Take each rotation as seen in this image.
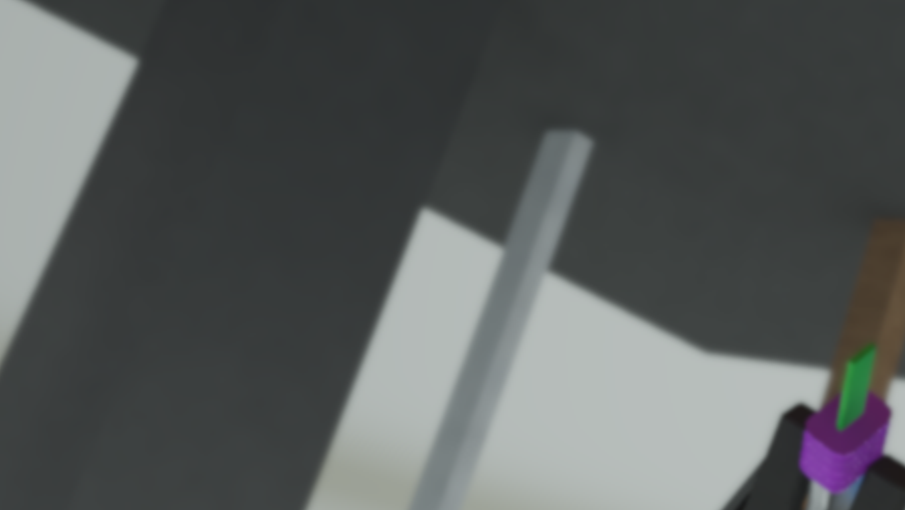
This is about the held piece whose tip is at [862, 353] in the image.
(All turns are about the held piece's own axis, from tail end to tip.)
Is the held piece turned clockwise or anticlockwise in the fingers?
clockwise
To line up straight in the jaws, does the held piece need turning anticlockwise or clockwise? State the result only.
anticlockwise
